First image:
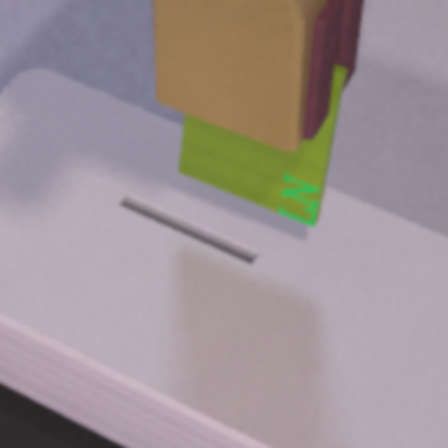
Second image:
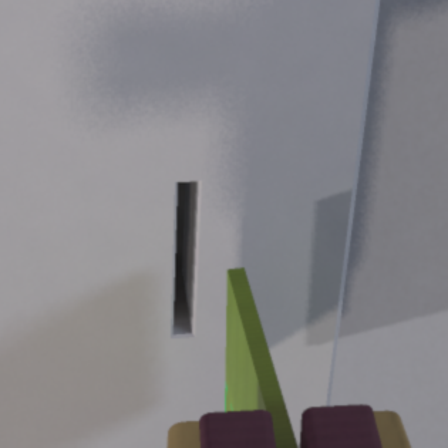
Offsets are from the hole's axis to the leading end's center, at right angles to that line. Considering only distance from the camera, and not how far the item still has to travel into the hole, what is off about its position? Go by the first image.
It is too far from the camera
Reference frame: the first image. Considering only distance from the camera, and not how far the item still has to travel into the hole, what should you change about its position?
Move it closer to the camera
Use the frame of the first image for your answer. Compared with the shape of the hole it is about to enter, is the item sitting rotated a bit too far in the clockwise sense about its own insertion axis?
No
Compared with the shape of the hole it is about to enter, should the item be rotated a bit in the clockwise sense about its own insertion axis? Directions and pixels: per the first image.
Yes
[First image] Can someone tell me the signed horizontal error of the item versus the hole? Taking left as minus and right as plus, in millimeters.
+9.0 mm
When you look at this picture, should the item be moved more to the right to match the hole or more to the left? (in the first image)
left
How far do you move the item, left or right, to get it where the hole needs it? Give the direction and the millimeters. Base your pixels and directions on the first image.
9.0 mm left
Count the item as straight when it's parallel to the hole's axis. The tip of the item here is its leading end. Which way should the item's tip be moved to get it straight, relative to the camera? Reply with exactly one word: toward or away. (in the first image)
away
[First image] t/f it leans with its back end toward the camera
false
